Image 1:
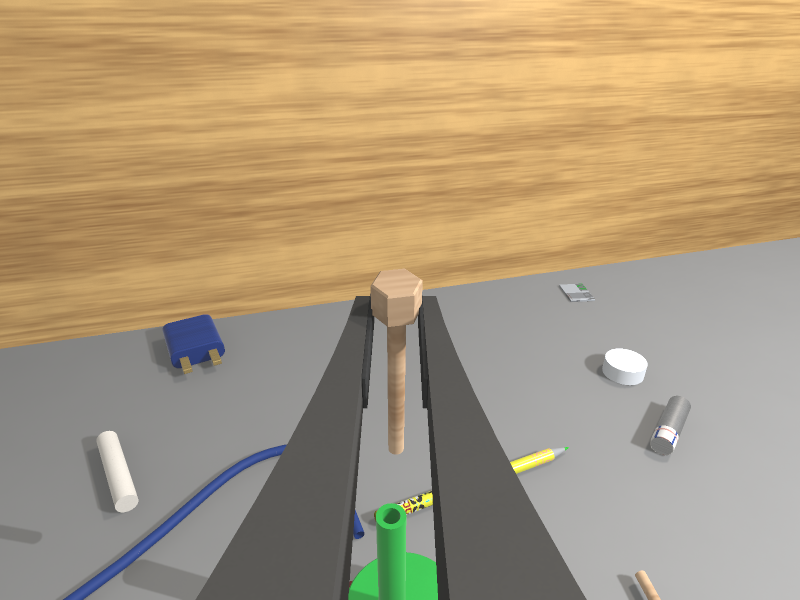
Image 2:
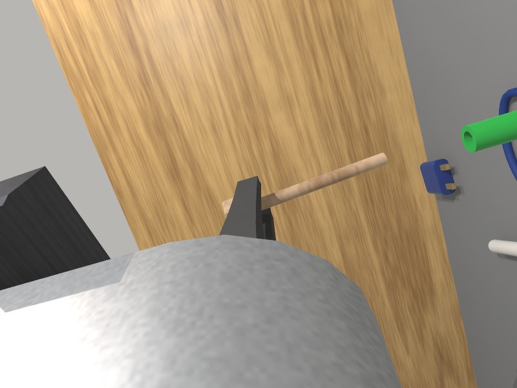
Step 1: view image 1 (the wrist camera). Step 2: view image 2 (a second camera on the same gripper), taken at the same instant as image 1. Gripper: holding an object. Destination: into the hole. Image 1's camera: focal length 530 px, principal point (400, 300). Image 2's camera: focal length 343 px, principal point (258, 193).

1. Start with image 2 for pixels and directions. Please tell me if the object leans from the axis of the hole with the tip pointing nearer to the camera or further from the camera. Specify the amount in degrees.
further, 7°

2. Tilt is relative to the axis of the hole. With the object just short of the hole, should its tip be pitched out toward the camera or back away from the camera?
Out toward the camera
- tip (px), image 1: (396, 448)
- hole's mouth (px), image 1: (391, 515)
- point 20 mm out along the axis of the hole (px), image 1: (390, 478)
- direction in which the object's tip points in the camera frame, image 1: [-0.01, 0.78, 0.62]
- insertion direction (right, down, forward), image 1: [0.00, 0.87, 0.50]
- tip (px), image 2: (384, 158)
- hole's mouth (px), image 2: (468, 139)
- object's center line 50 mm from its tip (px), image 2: (273, 199)
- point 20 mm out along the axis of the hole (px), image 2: (418, 154)
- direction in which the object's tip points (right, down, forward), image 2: [0.94, -0.35, -0.02]
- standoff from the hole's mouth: 33.5 mm
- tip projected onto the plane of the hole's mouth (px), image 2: (466, 133)
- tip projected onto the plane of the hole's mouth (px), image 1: (396, 512)
